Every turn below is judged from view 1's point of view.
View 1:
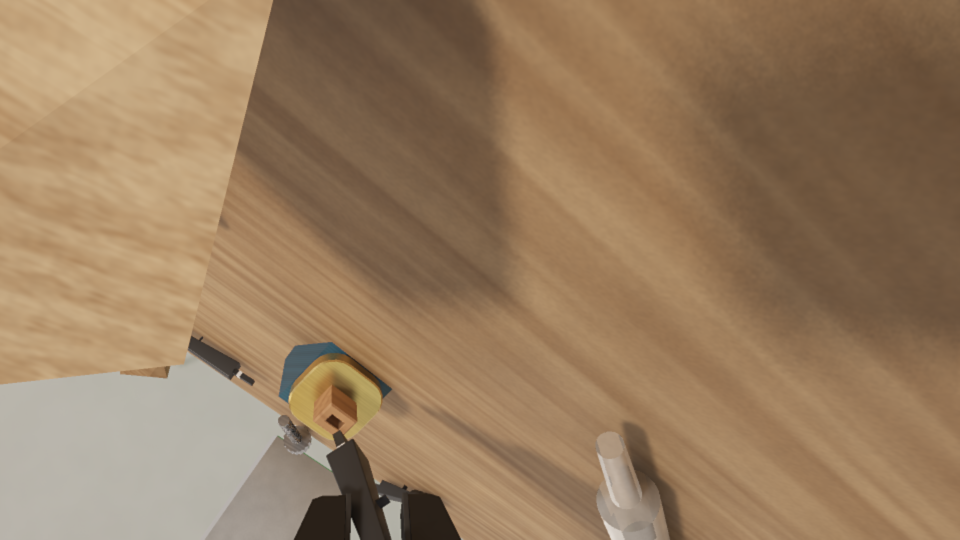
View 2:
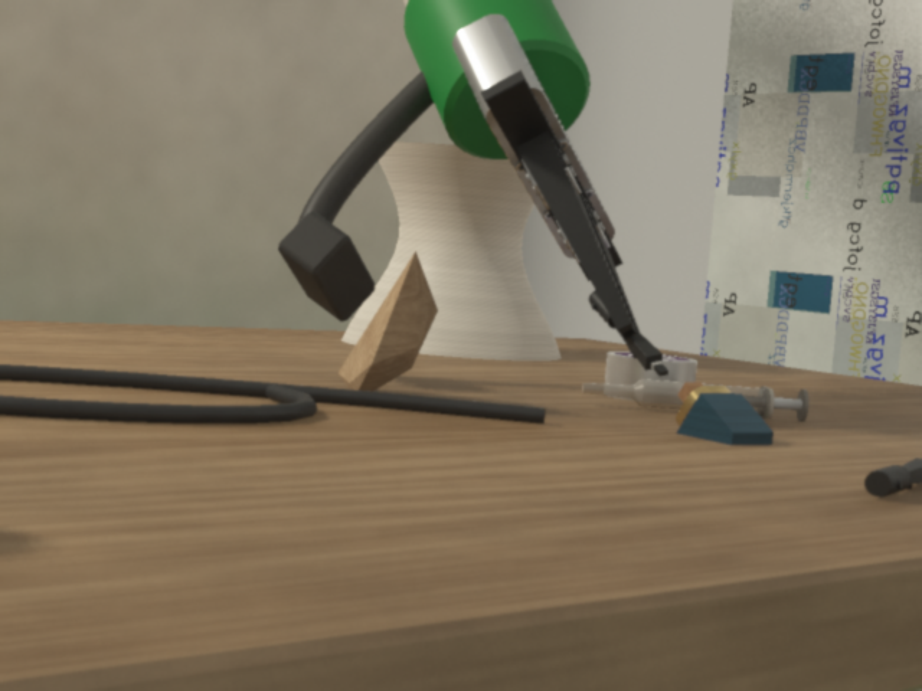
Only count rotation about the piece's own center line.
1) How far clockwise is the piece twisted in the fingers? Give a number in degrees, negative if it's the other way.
-32

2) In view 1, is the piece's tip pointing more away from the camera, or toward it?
Away

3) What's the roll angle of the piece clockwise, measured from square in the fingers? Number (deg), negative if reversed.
-32
